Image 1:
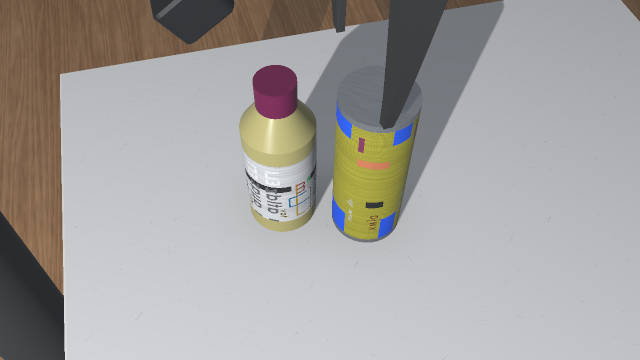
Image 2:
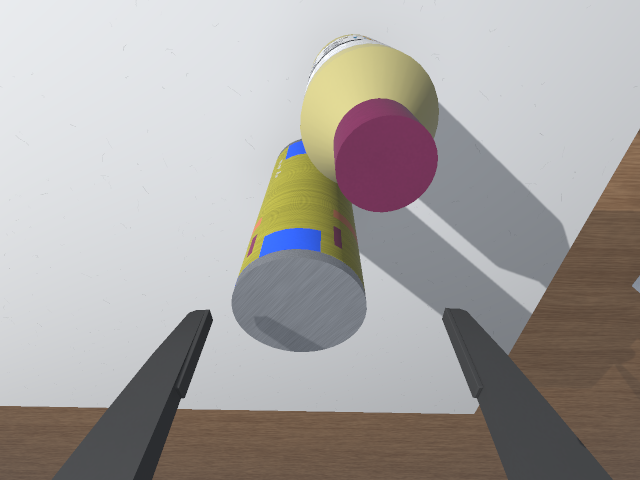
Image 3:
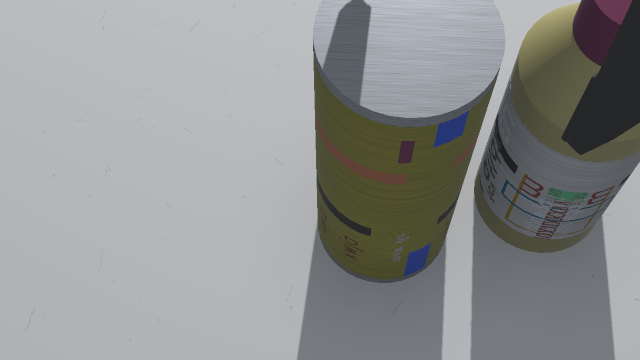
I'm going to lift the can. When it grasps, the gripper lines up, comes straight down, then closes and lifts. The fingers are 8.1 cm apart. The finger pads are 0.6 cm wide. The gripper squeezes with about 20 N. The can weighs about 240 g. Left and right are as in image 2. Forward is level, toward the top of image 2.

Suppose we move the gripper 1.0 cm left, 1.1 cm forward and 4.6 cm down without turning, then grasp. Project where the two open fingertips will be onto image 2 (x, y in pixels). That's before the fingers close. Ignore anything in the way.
[214, 219] and [394, 217]

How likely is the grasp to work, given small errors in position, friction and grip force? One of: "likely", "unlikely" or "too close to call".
unlikely
